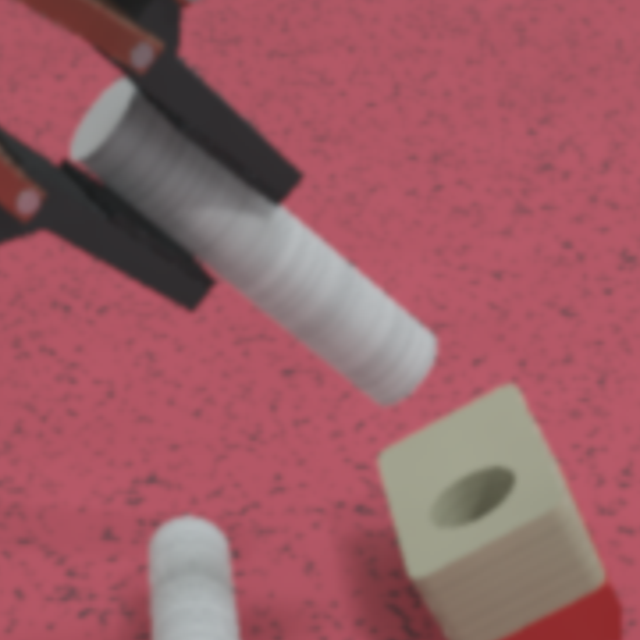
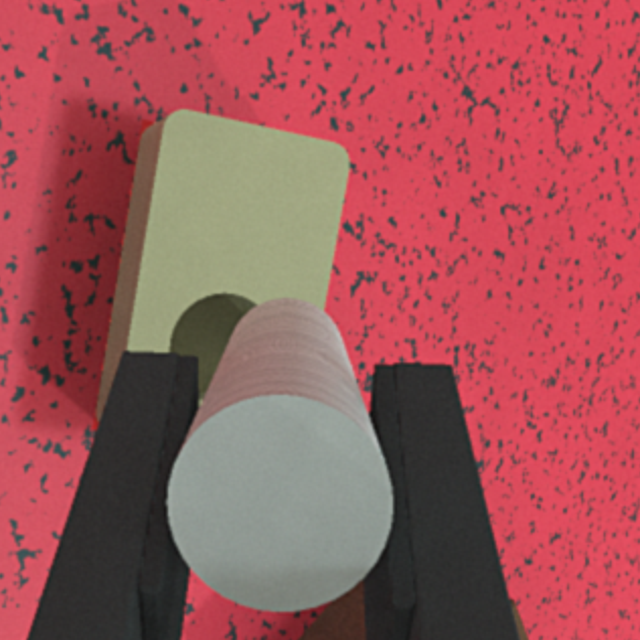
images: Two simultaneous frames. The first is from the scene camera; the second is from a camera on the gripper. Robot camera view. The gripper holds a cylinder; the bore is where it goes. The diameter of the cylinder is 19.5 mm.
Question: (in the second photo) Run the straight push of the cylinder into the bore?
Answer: No. Swing the cylinder's rear end 8.6° up in the image and 17.4° farther from the camera, pivoting on its tip. Shift the cylinder 2 mm down in the image. Then slide it straight in.
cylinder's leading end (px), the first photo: [404, 369]
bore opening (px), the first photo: [471, 497]
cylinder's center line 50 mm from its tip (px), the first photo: [239, 233]
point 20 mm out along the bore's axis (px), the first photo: [433, 428]
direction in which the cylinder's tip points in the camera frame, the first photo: [0.69, 0.45, 0.57]
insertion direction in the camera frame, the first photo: [0.45, 0.69, 0.57]
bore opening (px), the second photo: [224, 349]
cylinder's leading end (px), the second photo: [285, 355]
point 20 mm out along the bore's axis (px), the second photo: [253, 358]
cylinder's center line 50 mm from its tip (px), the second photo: [283, 416]
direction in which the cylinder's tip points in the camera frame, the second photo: [0.07, -0.18, 0.98]
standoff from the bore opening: 35 mm
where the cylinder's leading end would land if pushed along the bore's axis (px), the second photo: [229, 339]
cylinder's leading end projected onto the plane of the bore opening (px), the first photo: [473, 491]

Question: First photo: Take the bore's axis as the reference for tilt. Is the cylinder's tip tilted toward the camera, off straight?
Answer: No.

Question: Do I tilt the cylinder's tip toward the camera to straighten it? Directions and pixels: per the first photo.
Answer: Yes.

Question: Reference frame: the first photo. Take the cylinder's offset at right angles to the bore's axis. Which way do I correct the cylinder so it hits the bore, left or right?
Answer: left
